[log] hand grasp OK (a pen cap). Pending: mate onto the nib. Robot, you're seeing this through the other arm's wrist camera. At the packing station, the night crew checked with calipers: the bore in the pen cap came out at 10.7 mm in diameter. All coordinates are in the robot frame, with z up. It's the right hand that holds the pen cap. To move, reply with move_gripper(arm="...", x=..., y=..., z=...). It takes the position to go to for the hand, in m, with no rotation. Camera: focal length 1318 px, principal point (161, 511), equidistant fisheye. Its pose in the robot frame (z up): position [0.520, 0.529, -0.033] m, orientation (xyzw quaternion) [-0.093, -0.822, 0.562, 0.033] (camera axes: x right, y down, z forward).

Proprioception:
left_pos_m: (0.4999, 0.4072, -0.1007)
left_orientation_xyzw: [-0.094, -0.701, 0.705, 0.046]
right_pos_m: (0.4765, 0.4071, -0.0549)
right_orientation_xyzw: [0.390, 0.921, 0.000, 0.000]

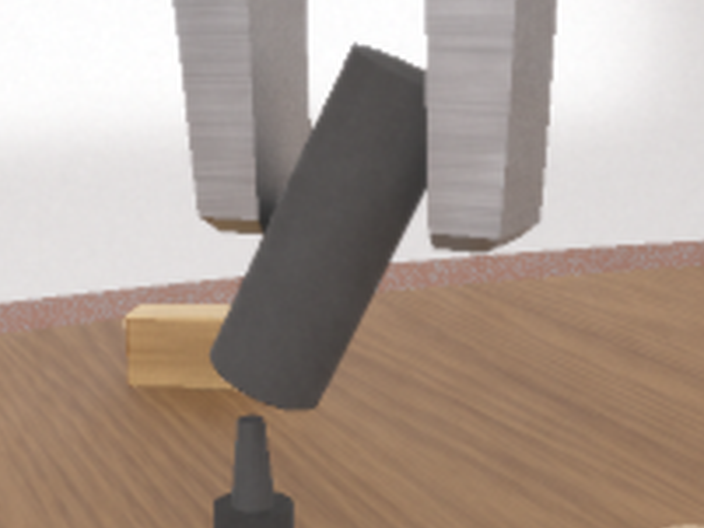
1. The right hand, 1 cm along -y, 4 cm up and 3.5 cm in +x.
move_gripper(arm="right", x=0.5115, y=0.3971, z=-0.0149)
